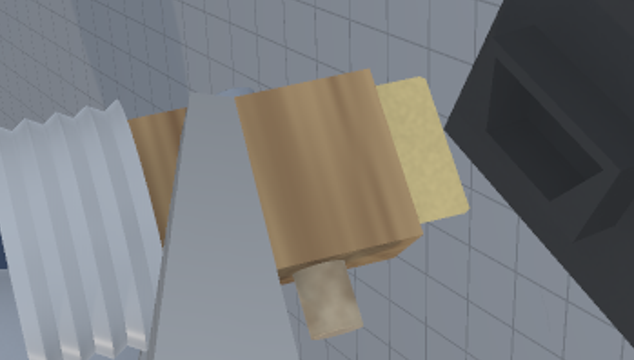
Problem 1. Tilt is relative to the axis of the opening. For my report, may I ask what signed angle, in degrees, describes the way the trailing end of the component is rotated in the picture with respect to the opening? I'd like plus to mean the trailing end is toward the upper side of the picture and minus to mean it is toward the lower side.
+6°

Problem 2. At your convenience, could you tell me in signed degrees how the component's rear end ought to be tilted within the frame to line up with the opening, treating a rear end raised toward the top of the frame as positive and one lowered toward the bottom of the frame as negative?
-6°

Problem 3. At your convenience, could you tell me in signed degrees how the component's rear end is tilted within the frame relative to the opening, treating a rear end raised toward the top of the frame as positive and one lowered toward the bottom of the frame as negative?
+6°

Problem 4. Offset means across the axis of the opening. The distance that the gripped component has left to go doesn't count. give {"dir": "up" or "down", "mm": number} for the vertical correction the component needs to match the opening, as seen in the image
{"dir": "down", "mm": 2}

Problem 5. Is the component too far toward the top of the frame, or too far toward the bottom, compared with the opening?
Too far toward the top

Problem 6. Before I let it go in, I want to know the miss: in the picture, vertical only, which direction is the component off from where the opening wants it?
Up

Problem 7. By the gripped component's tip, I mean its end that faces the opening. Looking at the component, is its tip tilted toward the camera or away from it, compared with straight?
toward

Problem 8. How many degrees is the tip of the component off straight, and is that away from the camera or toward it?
14°, toward the camera

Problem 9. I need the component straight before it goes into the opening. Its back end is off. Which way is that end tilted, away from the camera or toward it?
Away from the camera.

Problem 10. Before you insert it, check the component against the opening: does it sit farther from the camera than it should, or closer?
Farther

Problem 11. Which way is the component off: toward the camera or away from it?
Away from the camera, 2 mm.

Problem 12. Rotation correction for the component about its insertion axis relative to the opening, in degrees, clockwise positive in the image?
-21

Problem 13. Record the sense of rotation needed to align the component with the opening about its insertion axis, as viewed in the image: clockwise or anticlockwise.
anticlockwise

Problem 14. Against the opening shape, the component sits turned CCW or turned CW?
CW
